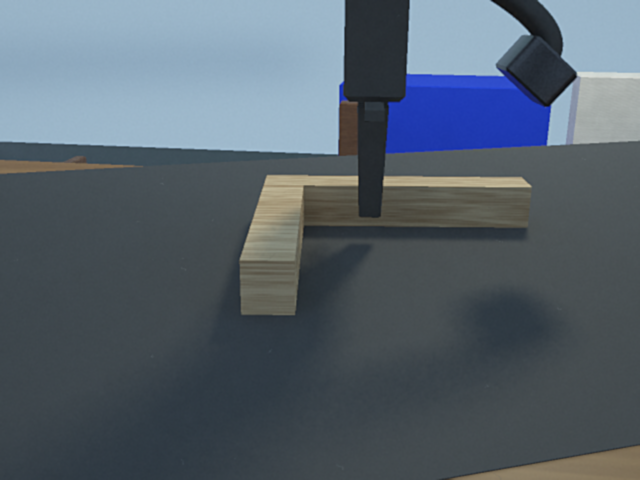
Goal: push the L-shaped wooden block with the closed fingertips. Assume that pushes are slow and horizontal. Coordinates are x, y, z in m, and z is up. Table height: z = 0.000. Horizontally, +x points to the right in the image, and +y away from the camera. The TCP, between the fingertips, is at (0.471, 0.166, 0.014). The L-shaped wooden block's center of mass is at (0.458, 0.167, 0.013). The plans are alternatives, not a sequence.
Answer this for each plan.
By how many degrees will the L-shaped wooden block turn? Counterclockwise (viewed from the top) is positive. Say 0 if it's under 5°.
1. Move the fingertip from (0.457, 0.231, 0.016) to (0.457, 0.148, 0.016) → 0
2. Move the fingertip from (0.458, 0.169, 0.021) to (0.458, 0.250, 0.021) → 0
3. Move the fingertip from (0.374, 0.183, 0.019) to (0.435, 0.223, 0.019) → -16
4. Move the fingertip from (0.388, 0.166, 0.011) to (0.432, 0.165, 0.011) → 0
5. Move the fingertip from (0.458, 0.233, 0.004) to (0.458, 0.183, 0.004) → 0
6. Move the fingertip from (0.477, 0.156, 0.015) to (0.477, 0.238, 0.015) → 10
